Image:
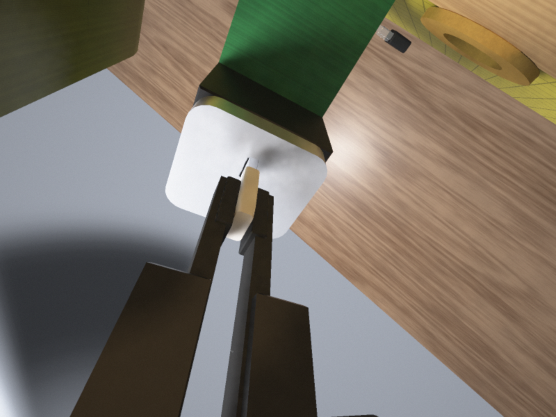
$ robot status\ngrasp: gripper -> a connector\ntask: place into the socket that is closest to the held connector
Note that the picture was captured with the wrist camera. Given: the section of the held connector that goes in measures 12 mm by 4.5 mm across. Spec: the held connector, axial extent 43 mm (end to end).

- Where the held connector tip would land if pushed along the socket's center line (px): [250, 165]
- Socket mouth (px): [247, 169]
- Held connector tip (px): [249, 167]
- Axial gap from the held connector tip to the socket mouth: 0.003 m

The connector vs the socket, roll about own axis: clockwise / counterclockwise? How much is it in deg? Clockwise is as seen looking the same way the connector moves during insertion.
Counterclockwise, 1 degree

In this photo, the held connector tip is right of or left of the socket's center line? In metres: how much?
Right, 0.001 m

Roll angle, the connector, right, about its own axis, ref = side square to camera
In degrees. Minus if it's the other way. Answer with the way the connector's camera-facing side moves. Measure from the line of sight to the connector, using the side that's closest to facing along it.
13
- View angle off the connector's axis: 31 degrees
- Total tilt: 0 degrees
